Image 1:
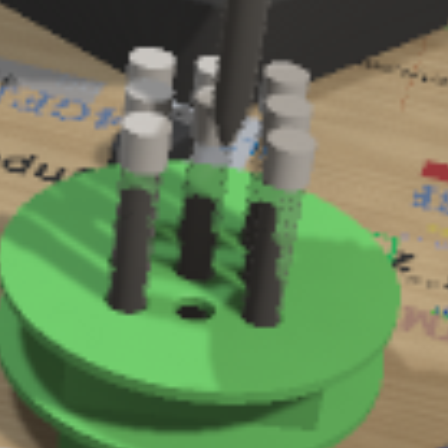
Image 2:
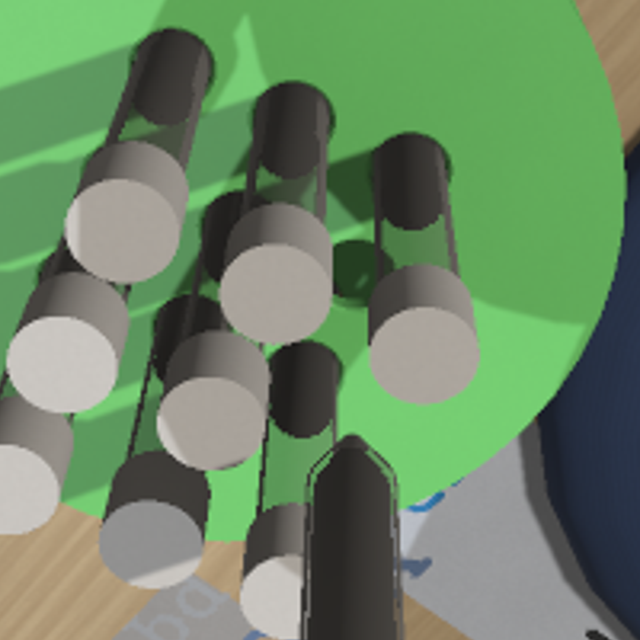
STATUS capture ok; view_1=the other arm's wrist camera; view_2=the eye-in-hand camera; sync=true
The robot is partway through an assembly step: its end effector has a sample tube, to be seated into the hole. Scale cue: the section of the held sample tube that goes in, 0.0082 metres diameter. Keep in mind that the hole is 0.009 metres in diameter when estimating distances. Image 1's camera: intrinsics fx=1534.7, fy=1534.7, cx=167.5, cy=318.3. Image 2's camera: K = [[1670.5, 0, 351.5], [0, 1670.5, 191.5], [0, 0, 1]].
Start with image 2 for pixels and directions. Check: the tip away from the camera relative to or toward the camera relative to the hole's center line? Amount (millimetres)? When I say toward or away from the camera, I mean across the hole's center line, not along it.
Toward, 2 mm
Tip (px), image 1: [224, 147]
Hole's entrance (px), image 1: [193, 307]
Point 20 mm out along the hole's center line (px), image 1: [205, 229]
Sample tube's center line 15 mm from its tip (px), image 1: [234, 80]
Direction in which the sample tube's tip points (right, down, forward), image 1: [-0.11, 0.80, 0.59]
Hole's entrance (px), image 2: [354, 276]
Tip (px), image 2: [352, 442]
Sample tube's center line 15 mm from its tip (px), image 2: [352, 536]
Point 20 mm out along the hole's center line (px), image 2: [355, 360]
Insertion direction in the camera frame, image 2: [0.00, -0.39, 0.92]
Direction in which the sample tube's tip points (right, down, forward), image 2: [0.00, -0.39, 0.92]
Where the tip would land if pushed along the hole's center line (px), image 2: [352, 262]
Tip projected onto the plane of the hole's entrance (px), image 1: [200, 305]
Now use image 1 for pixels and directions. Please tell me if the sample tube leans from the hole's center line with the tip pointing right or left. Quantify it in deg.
0°
